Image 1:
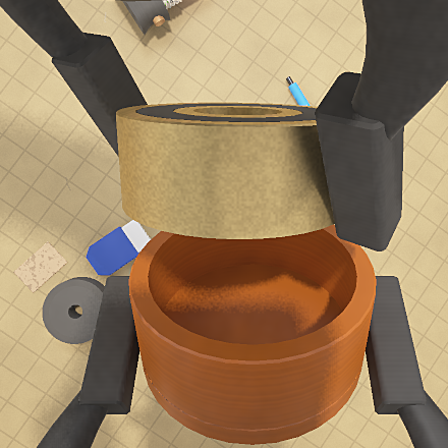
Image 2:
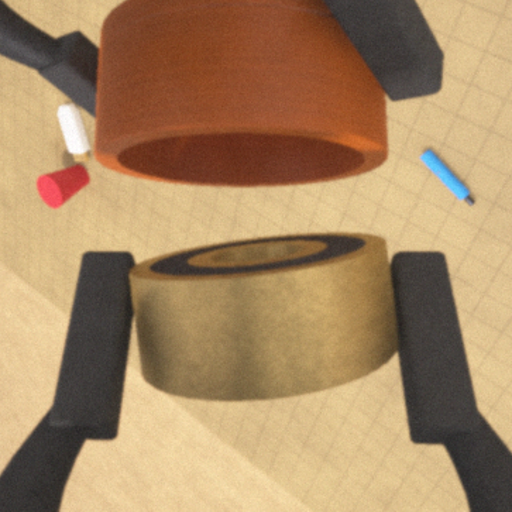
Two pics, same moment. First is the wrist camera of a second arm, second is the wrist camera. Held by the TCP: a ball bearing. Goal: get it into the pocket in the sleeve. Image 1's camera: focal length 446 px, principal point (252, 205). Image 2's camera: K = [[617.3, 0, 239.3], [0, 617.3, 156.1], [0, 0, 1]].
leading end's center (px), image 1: (237, 198)
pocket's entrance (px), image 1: (252, 264)
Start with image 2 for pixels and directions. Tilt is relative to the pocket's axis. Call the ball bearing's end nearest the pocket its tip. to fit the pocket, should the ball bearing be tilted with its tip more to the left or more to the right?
right
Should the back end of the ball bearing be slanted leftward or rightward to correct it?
It should be slanted leftward.
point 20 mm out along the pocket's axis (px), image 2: (240, 273)
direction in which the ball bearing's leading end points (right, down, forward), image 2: [-0.12, -0.99, 0.01]
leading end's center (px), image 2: (257, 252)
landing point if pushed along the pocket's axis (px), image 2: (256, 162)
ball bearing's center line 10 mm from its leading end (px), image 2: (263, 308)
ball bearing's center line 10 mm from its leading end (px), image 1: (237, 150)
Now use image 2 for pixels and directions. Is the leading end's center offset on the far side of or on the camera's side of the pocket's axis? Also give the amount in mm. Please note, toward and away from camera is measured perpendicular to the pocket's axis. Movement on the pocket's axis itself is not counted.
1 mm to the camera's side
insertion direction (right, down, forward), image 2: [0.00, -0.98, 0.22]
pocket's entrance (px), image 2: (241, 163)
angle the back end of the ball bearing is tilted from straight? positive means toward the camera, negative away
-12°
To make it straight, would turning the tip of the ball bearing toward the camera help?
No
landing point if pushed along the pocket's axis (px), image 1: (238, 263)
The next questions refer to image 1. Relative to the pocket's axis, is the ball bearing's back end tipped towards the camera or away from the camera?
away
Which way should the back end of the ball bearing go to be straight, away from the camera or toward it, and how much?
Toward the camera, 14 degrees.
